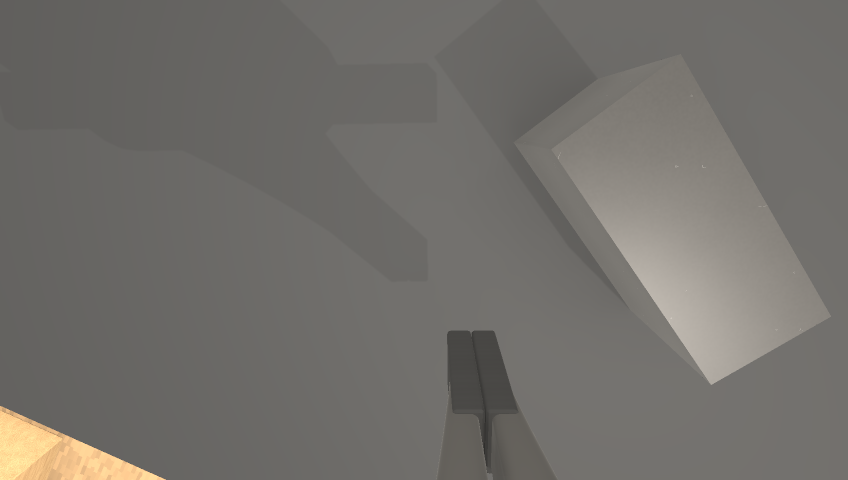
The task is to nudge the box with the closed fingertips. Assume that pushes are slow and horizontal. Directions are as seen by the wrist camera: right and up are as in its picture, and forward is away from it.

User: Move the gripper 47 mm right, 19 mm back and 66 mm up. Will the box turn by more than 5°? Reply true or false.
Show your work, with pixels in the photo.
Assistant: The push goes from [470, 354] to [672, 106].
In the photo, it goes mostly up.
The center of mass is at [648, 216]. Projected to the push's height, it's at [669, 225].
The push's line passes left of the center of mass.
Pushing up, left of the center of mass, turns it clockwise.
Answer: true

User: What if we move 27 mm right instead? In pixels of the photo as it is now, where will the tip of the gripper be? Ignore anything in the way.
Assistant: [562, 354]
